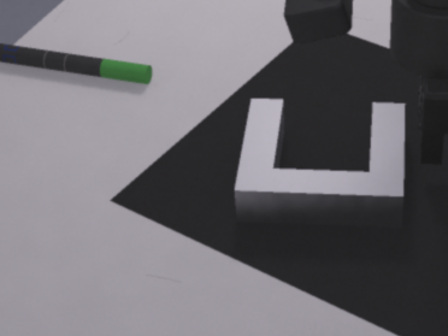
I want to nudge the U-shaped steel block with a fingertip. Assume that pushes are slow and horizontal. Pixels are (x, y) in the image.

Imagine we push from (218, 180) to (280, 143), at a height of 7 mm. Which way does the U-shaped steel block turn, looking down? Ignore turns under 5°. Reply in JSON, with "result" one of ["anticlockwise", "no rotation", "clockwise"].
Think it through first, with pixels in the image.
In the image, it goes mostly right.
The center of mass is at (322, 169). Projected to the push's height, it's at (323, 177).
The push's line passes above the center of mass.
Pushing right, above the center of mass, turns it clockwise.
Answer: {"result": "clockwise"}
